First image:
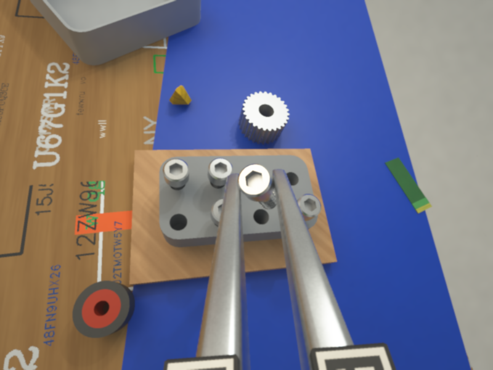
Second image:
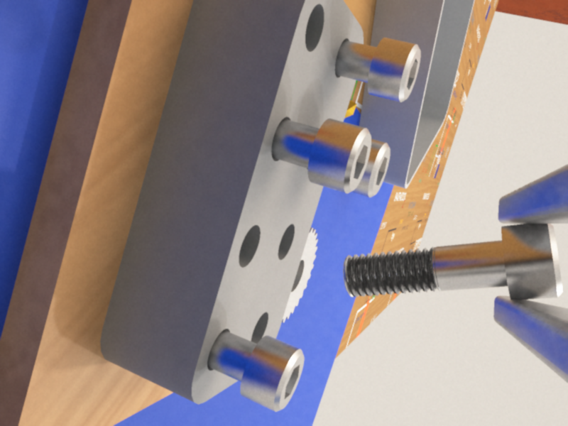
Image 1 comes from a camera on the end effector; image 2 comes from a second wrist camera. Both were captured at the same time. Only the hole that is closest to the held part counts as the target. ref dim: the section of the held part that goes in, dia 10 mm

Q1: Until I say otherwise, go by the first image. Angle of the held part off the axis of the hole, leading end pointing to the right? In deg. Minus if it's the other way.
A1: 24

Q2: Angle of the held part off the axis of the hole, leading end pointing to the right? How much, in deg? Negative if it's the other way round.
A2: 24

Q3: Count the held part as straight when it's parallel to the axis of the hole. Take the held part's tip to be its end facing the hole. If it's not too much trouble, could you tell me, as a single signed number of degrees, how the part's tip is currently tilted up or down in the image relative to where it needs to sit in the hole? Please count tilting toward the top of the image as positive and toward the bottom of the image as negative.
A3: +7°

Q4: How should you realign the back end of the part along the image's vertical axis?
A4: Tilt it up

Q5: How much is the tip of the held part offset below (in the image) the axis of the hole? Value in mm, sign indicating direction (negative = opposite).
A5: -1.7

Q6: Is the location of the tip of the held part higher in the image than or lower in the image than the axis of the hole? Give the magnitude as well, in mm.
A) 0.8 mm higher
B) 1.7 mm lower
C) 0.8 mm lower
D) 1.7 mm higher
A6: D
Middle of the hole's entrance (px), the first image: (261, 216)
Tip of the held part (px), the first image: (269, 201)
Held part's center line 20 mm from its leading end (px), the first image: (263, 193)
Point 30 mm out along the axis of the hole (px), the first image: (273, 201)
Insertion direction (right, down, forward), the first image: [-0.19, 0.39, 0.90]
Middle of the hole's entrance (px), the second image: (249, 246)
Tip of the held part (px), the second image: (349, 276)
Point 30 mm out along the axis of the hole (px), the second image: (366, 288)
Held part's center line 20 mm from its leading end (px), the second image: (436, 268)
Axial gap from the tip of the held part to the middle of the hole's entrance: 25.2 mm
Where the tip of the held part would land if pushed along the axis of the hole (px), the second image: (254, 241)
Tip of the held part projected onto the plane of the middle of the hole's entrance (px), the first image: (259, 214)
